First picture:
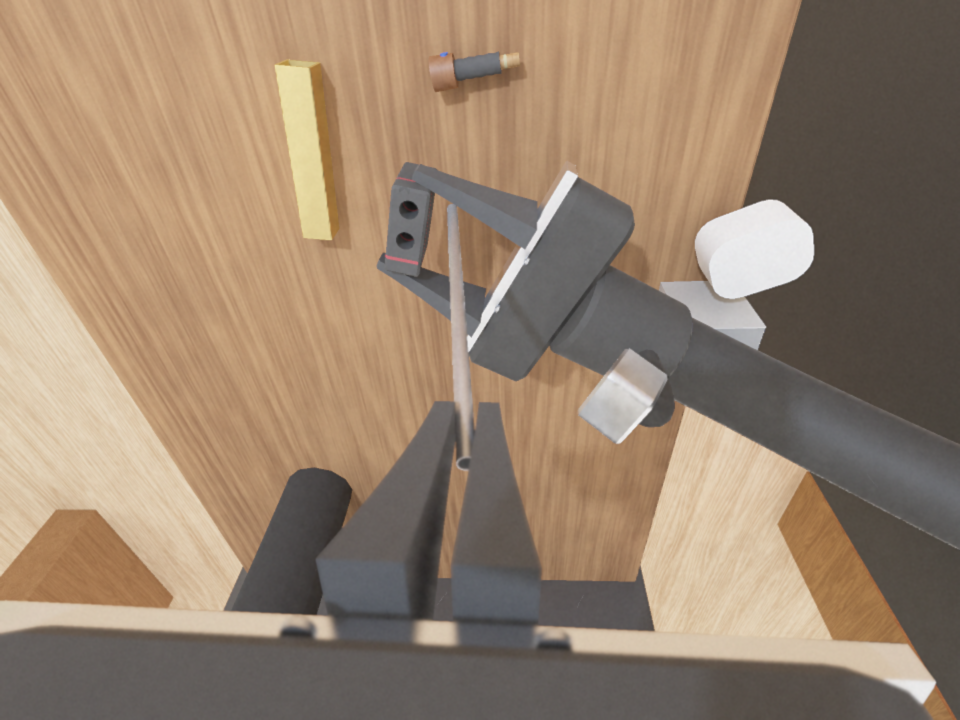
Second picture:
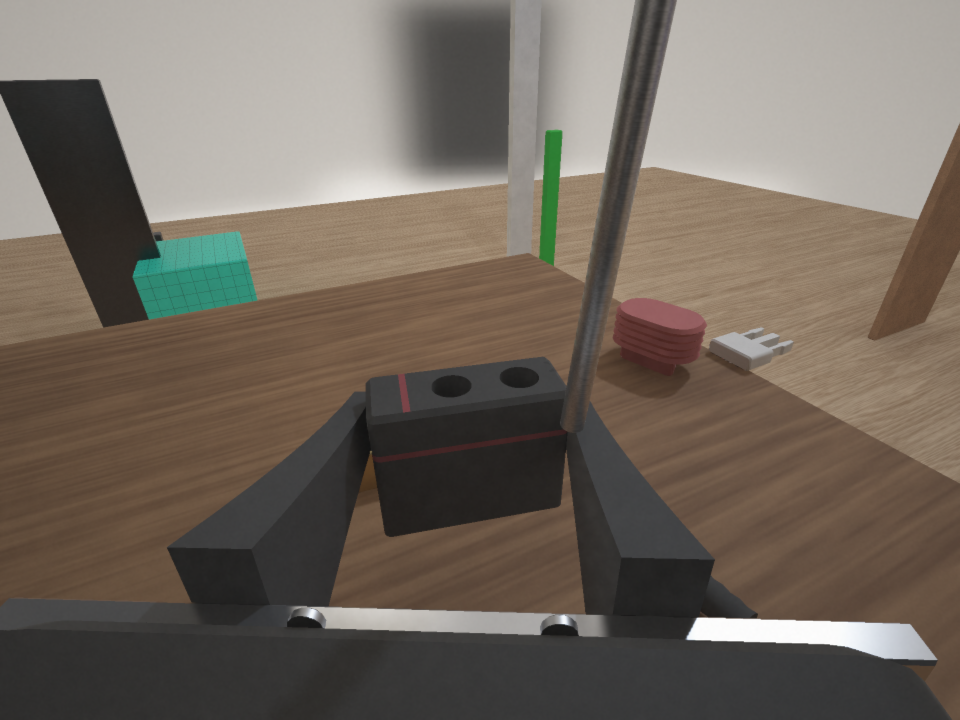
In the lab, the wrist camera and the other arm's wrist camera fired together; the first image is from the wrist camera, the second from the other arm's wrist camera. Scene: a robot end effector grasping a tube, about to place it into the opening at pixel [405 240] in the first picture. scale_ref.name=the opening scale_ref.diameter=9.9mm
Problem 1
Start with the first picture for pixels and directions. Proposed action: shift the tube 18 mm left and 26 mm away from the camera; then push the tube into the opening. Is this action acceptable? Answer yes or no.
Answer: No. Tilt the tube's tail end 5.9° left and 2.5° away from the camera, pivoting on its leading end. Then make that move, and push it straight in.
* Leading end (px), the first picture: x=452, y=208
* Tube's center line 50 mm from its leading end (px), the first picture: x=454, y=253
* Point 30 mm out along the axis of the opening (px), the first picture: x=394, y=268
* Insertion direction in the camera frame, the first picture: [0.05, -0.62, 0.78]
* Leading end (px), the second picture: x=572, y=424
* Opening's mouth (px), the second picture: x=451, y=385
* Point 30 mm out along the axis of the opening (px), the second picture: x=445, y=267
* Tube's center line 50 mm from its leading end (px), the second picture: x=618, y=188
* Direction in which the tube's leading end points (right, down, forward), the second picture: [-0.04, 0.81, 0.59]
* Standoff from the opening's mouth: 0 mm
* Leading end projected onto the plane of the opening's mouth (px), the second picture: x=571, y=426
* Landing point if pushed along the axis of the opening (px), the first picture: x=452, y=208
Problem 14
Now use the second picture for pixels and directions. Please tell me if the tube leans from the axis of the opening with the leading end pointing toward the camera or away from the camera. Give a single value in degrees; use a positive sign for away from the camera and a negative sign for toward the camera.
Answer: 5.6
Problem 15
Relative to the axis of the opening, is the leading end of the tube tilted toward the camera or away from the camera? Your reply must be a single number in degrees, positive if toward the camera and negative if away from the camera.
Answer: -5.6
